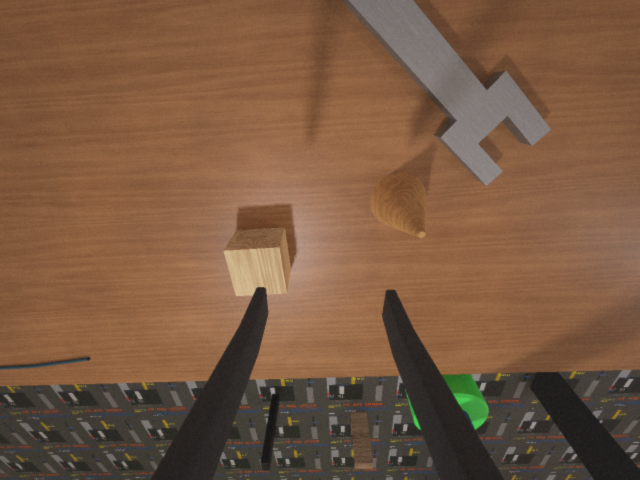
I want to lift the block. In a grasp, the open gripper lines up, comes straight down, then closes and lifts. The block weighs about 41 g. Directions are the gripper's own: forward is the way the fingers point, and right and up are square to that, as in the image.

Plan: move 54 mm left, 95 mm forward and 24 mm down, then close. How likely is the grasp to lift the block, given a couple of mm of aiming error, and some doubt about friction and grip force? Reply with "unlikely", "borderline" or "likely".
likely

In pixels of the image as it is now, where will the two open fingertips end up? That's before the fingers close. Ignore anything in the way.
(225, 249) and (296, 250)

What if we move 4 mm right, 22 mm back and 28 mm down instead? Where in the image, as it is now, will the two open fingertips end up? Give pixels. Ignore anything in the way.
(272, 374) and (394, 376)

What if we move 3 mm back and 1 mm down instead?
(266, 306) and (384, 308)

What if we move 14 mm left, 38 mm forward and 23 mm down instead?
(259, 289) and (348, 291)

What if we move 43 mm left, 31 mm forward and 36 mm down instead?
(216, 311) and (305, 312)
